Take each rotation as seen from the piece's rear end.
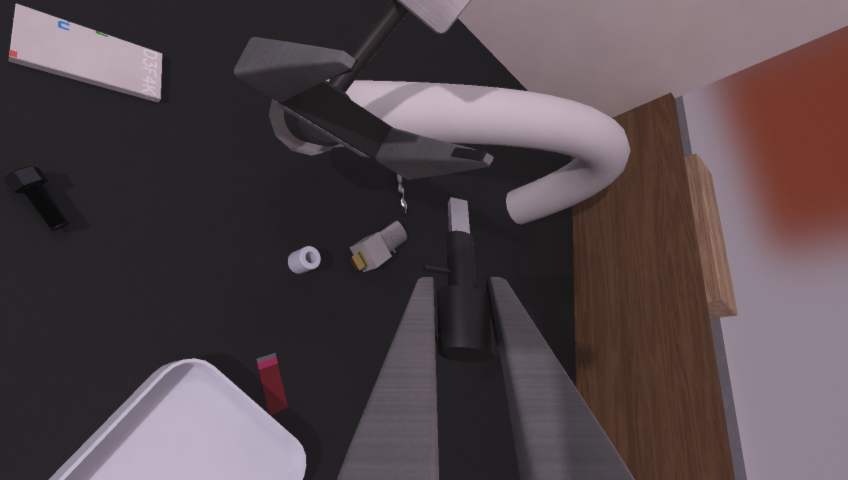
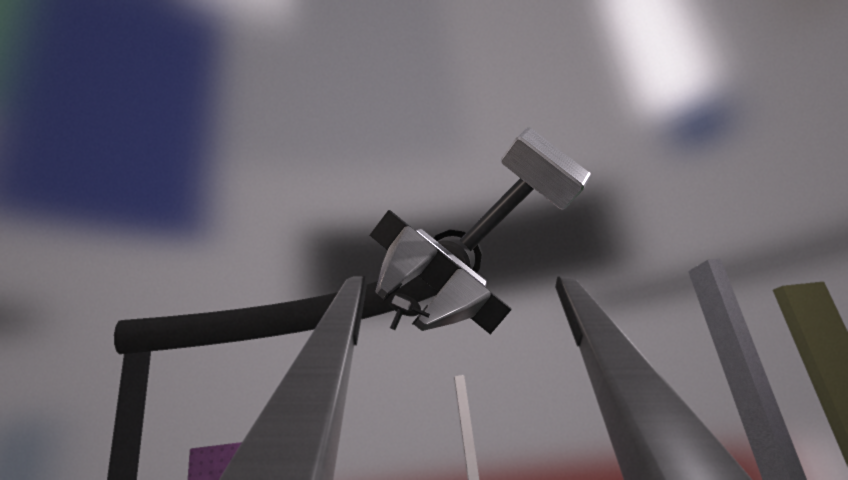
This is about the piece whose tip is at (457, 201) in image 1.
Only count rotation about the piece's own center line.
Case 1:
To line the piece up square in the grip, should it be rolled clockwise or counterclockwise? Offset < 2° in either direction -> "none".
counterclockwise
